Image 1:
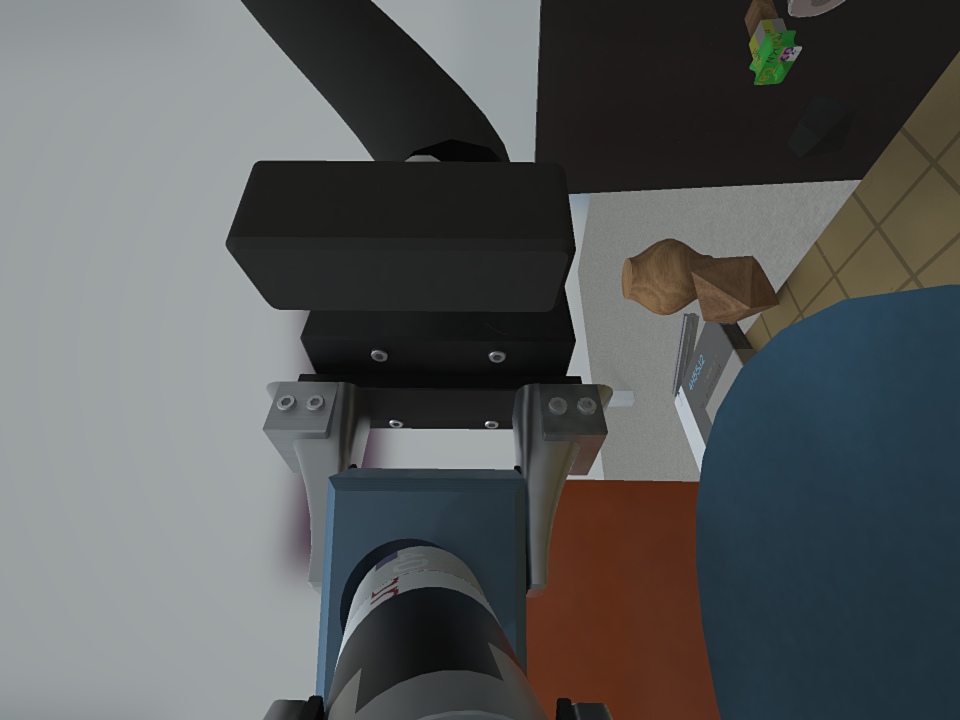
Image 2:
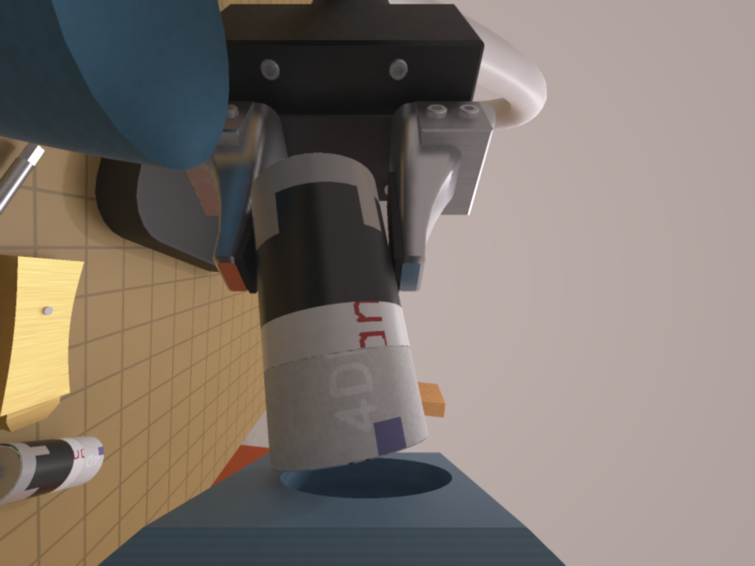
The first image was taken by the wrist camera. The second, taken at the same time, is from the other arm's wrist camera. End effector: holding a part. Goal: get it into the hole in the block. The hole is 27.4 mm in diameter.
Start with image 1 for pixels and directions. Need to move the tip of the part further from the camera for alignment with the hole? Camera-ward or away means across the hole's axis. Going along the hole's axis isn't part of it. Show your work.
Image 1: tip at [418, 616], hole at [407, 610]
Image 2: tip at [351, 450], hole at [366, 473]
Let g be the gap along the axis, d the offset away from image 1's camera, and s the offset to the right in image 1
s ≈ 2.3 mm
In image 1 it looks 0.4 mm out along the axis: 0.39 g + 0.92 d - 0.03 s = 0.4
In image 2 it looks 3.3 mm out along the axis: 0.98 g + 0.19 d + 0.06 s = 3.3
Solving: g = 3.4 mm, d = -0.9 mm
So: yes

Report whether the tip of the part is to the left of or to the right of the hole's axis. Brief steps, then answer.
Tip at [418, 616], hole at [407, 610]
Gap along the axis ≈ 3.5 mm
Pushed straight in, it lands at [420, 608]
Its miss has a component of 11.4 px to the right
Scale that way ≈ 4.97 px/mm
Offset = 11.4 / 4.97 = 2.3 mm
So: right

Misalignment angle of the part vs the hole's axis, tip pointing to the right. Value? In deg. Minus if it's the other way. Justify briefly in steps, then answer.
Tip at [418, 616]
20 mm back along its center line: [425, 676]
If it were straight, that would be at [401, 678]
The difference has a component of 22.5 px to the right
At about 6.82 px/mm, that's 22.5 / 6.82 = 3.3 mm
Its back end leans asin(3.3 / 20) = 9° that way, so its tip points to the left
So: -9

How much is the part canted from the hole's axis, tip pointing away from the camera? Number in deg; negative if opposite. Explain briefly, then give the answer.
Tip at [418, 616]
20 mm back along its center line: [425, 676]
If it were straight, that would be at [401, 678]
The difference has a component of 7.9 px nearer to the camera
At about 7.48 px/mm, that's 7.9 / 7.48 = 1.1 mm
Its back end leans asin(1.1 / 20) = 3° that way, so its tip points further from the camera
So: 3
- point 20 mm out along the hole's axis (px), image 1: [388, 666]
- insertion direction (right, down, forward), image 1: [0.00, 0.15, 0.99]
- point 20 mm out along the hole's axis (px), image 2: [366, 349]
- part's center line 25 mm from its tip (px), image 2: [331, 306]
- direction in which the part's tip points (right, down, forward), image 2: [0.17, 0.93, -0.31]
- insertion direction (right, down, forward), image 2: [0.00, 0.95, -0.32]
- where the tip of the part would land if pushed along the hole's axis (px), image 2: [351, 473]
